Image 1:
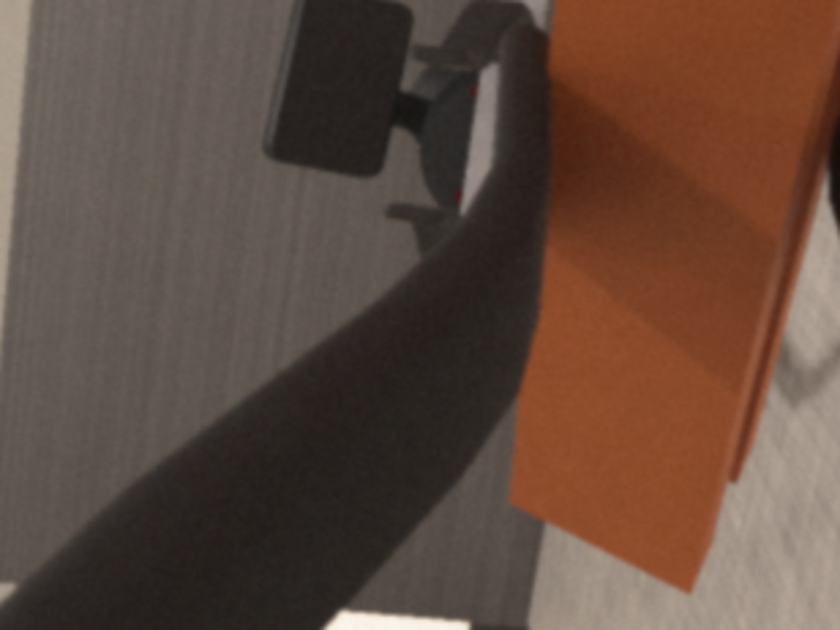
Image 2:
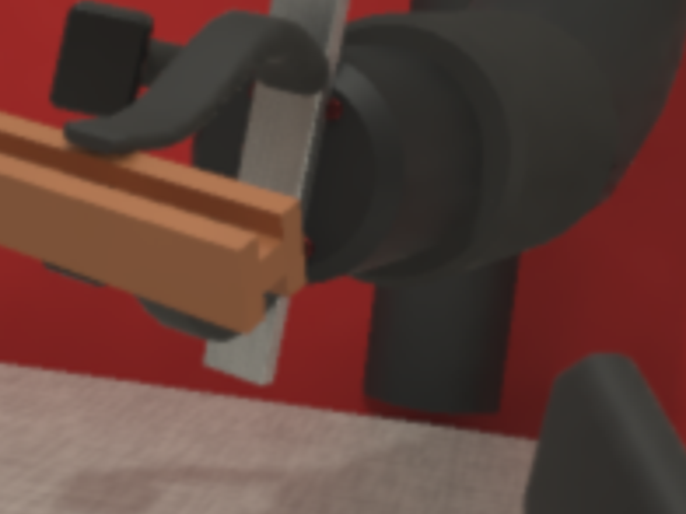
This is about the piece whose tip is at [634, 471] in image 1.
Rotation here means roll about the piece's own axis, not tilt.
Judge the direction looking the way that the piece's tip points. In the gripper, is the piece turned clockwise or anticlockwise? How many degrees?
Clockwise, 25 degrees
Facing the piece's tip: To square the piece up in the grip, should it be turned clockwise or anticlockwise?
Clockwise
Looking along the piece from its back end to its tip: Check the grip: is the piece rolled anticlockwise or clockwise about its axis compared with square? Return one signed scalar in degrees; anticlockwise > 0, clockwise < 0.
-25
